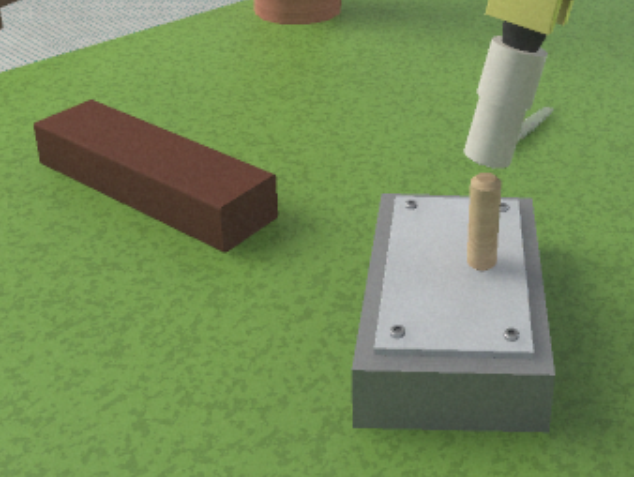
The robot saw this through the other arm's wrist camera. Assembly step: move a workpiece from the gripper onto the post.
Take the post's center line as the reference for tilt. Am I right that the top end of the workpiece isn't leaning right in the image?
No
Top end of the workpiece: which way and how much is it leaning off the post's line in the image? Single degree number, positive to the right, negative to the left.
12°
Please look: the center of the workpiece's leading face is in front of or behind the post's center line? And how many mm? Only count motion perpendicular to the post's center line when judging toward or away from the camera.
behind, 2.3 mm
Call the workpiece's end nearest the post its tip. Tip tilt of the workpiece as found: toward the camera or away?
As found, the tip is tilted 9° toward the camera.
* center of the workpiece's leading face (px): (487, 157)
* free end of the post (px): (486, 177)
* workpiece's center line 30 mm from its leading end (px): (516, 57)
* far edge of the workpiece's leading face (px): (486, 149)
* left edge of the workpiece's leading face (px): (463, 151)
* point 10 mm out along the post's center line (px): (488, 146)
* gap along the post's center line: 5.0 mm
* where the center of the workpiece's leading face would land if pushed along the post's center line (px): (486, 173)
